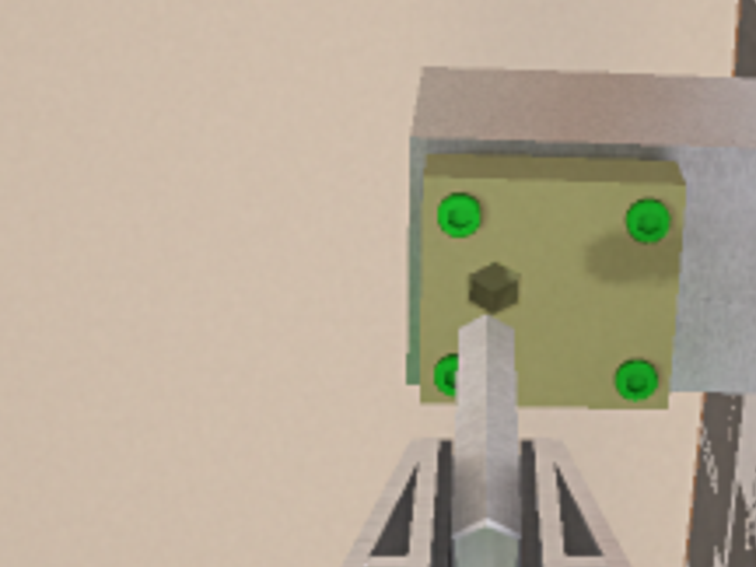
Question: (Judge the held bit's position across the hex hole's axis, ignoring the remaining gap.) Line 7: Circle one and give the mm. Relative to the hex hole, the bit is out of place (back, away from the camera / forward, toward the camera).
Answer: Forward, toward the camera, 4 mm
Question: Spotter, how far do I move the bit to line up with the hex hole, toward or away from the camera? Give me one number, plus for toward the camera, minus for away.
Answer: -4 mm
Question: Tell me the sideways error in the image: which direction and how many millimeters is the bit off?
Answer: Left, 1 mm
